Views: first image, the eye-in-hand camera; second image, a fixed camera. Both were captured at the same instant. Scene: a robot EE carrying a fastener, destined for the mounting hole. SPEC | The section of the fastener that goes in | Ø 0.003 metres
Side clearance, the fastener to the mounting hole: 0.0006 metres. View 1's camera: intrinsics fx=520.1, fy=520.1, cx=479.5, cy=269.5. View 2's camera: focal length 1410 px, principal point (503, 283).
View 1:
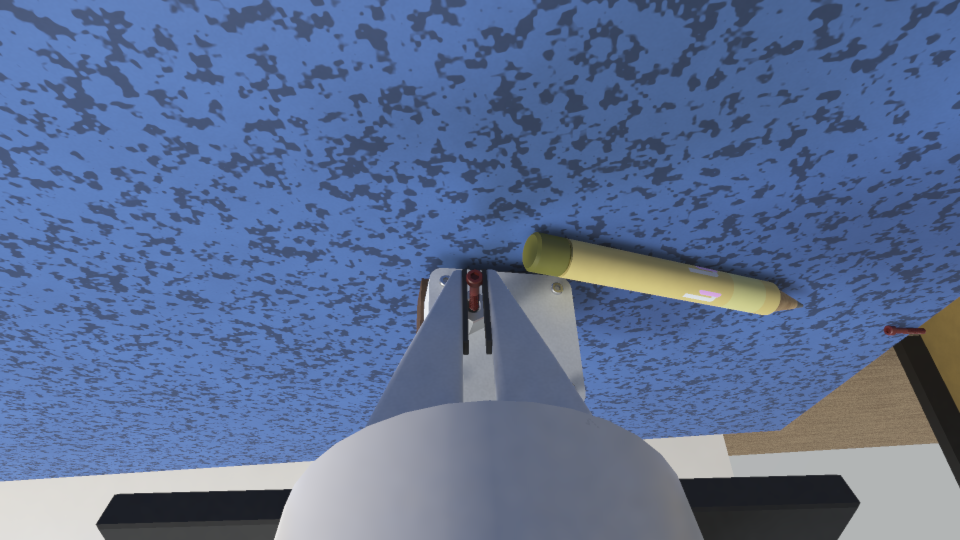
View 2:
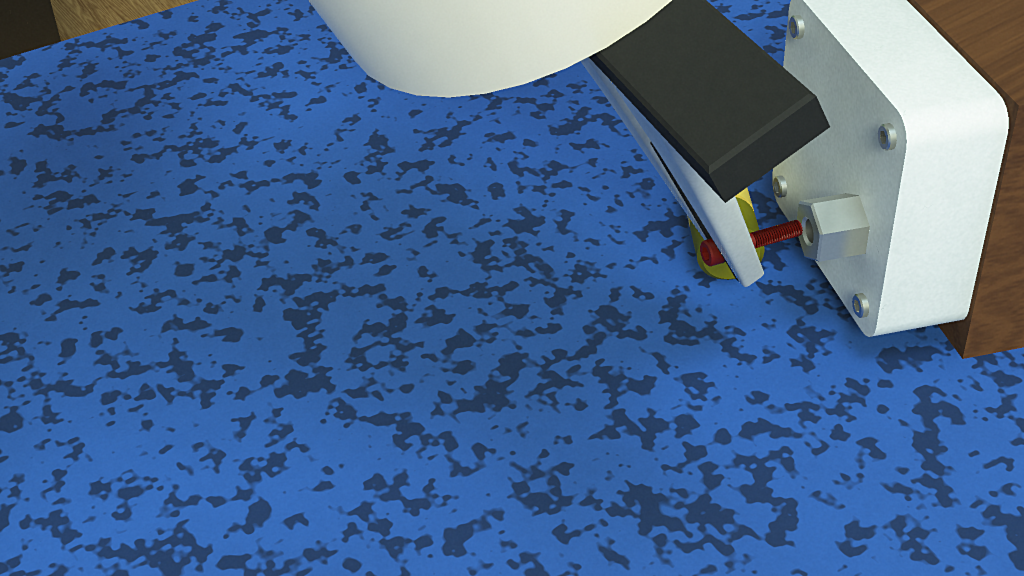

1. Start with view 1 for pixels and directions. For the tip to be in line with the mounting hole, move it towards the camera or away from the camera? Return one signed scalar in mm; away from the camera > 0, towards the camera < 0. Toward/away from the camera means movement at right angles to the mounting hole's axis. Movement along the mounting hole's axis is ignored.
1.1
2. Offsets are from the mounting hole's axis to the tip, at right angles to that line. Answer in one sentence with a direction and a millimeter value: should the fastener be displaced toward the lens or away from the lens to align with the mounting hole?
It should be displaced 1.1 mm away from the lens.
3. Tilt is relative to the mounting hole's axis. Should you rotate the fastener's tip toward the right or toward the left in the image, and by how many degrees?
Toward the left, 9°
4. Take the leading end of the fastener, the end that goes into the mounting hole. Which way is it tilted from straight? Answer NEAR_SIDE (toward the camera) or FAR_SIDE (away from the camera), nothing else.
FAR_SIDE
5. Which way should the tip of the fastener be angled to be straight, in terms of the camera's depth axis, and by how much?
Toward the camera, 4°
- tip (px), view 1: (474, 306)
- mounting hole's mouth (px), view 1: (472, 305)
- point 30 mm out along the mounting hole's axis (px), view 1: (492, 253)
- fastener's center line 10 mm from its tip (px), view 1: (474, 290)
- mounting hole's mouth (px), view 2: (807, 231)
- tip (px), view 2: (798, 227)
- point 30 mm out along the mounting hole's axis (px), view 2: (643, 259)
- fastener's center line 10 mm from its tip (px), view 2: (748, 241)
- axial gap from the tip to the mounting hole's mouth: 1.8 mm
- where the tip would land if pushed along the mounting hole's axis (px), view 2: (808, 225)
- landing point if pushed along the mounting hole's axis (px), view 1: (473, 308)
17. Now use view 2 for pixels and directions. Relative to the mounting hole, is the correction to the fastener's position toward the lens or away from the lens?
Away from the lens
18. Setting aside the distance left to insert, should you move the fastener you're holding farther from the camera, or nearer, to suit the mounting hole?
Farther
